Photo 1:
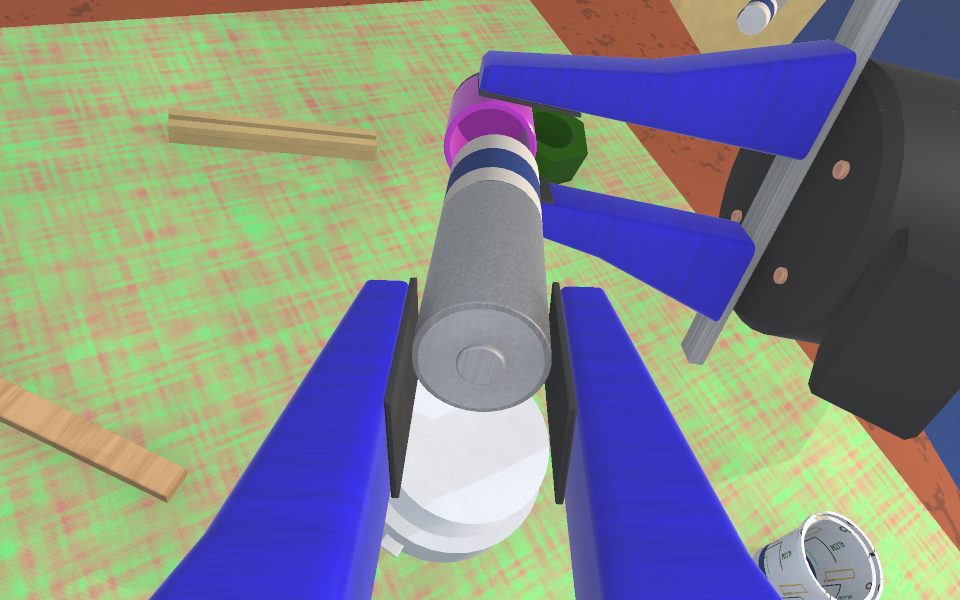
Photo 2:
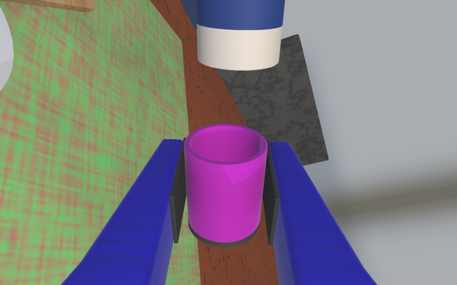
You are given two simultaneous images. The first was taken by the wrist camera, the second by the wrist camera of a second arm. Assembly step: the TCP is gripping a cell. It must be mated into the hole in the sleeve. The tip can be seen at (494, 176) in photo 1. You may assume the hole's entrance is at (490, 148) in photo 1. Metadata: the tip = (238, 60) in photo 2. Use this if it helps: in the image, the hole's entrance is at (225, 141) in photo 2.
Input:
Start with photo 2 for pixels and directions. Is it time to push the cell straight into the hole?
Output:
No. Shift the cell 3 mm to the left and 1 mm away from the viewer. Then slide it straight in.
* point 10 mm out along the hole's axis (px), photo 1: (489, 162)
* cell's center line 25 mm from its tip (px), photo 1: (491, 224)
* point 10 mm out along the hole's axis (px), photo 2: (226, 111)
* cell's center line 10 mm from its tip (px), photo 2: (239, 19)
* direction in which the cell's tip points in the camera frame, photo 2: [-0.02, 0.87, 0.49]
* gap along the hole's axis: 25 mm
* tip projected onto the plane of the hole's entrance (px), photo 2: (234, 143)
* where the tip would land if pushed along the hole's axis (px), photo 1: (495, 140)
